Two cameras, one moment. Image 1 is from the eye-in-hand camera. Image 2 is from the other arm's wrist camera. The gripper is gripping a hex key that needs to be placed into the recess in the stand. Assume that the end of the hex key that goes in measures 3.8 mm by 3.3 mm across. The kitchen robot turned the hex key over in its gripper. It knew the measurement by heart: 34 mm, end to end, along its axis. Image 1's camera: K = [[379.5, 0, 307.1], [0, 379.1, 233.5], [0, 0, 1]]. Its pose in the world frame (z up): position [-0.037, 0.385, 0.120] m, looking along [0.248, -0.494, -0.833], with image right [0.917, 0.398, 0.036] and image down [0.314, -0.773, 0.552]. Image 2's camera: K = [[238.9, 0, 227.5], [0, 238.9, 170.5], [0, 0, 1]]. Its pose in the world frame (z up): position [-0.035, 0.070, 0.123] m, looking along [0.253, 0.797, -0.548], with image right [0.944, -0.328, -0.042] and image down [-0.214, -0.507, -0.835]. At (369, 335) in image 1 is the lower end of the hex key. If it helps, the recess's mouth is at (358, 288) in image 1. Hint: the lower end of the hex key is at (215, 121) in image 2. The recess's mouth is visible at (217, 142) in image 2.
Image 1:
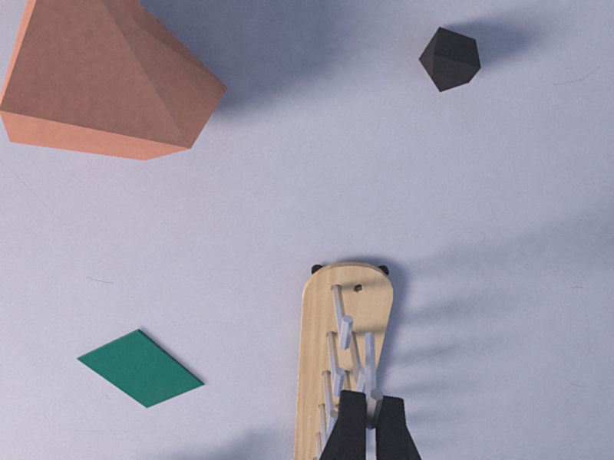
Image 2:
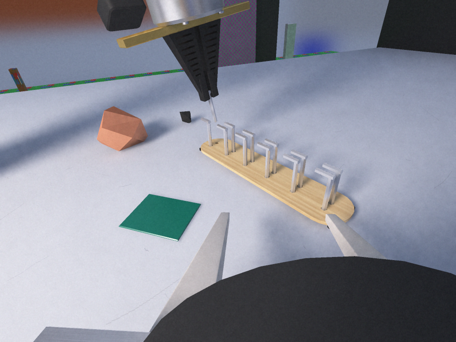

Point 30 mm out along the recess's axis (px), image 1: (372, 347)
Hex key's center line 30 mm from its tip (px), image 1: (370, 413)
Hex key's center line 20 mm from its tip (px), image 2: (211, 103)
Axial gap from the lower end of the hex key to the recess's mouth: 25 mm
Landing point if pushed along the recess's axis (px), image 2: (217, 142)
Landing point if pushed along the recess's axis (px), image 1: (359, 288)

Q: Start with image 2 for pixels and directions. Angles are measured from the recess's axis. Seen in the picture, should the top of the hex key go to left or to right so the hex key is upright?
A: right

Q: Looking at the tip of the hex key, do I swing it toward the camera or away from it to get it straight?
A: Toward

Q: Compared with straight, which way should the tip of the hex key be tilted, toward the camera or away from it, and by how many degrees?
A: Toward the camera, 4°

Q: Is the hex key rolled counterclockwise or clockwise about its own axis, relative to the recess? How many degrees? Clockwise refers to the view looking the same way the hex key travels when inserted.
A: Unclear from this view: probably between 16° clockwise and 13° counterclockwise. I'd look again from closer, or from another side.
